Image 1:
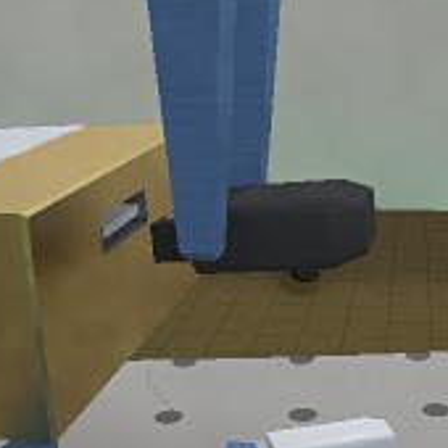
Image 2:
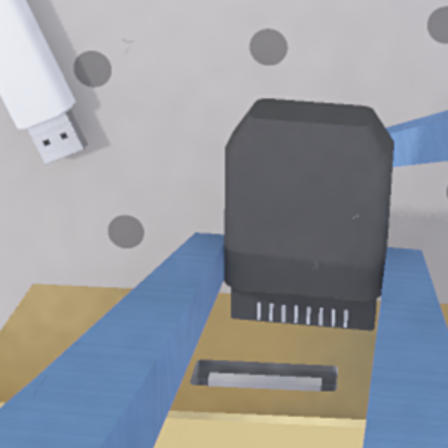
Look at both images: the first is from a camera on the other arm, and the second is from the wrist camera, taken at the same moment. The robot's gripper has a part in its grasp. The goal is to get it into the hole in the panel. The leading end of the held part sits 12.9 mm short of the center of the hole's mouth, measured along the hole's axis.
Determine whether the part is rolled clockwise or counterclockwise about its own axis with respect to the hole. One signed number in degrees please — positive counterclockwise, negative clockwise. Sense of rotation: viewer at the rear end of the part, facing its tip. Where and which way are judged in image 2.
-4

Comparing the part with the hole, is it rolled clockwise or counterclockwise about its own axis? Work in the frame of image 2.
Clockwise

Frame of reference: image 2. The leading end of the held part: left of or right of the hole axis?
Right

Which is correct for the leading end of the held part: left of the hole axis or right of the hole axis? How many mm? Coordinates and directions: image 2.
6.7 mm right

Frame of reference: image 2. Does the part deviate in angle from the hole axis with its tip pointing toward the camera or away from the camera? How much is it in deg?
4° away

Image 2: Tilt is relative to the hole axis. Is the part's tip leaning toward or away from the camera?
It's leaning away from the camera.
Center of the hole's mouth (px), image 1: (125, 220)
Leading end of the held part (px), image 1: (173, 230)
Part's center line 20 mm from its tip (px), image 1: (270, 224)
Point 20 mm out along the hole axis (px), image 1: (216, 221)
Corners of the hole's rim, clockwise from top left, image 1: (99, 217), (144, 187), (147, 223), (103, 257)
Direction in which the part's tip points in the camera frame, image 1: [-0.95, 0.04, 0.31]
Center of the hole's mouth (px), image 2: (265, 375)
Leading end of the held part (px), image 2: (304, 313)
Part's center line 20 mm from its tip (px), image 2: (308, 214)
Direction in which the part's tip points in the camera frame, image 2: [-0.05, 0.95, 0.31]
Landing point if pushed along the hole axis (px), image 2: (302, 376)
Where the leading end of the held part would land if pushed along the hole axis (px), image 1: (113, 229)

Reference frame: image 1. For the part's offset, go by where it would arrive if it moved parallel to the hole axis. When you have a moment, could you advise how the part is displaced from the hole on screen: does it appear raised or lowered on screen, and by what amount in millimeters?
Lowered, 1.9 mm

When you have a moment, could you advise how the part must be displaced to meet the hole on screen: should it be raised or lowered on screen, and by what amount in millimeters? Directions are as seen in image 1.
Raised, 1.9 mm
